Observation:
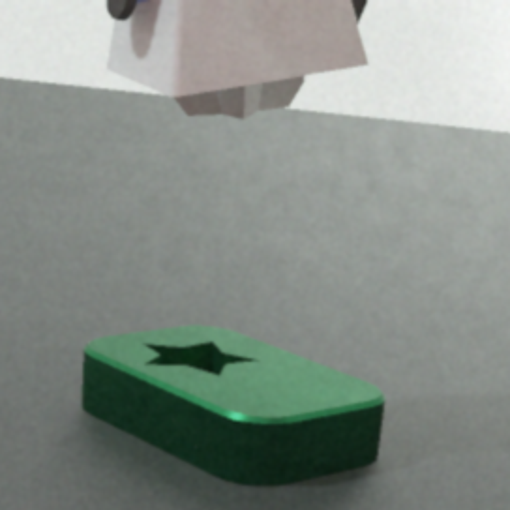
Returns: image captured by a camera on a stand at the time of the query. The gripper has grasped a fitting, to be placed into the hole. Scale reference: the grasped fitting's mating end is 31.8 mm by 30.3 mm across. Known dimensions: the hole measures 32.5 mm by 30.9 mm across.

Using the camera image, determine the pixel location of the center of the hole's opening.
[195, 356]

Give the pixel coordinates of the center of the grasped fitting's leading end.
[236, 107]

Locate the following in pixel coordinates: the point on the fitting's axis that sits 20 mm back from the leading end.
[232, 19]

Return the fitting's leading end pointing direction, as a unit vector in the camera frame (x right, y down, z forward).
[0.07, 0.87, 0.49]

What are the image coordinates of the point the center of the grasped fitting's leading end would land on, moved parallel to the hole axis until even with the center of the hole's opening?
[215, 364]

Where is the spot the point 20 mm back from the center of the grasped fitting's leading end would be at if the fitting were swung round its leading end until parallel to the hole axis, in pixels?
[243, 18]

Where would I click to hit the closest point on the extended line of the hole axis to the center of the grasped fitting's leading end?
[214, 103]

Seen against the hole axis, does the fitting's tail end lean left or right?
left

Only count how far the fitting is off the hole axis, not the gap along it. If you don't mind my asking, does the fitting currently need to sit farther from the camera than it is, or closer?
farther

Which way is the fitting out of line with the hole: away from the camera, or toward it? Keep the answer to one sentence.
It is out of line toward the camera.

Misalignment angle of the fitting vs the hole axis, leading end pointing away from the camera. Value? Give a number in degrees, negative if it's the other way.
+6

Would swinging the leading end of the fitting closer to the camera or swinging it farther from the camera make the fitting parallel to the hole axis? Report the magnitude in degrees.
closer, 6 degrees

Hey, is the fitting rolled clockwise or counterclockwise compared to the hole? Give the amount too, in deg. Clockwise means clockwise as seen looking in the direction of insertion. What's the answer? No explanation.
clockwise, 15 degrees

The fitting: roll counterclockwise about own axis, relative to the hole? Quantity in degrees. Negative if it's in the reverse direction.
-15
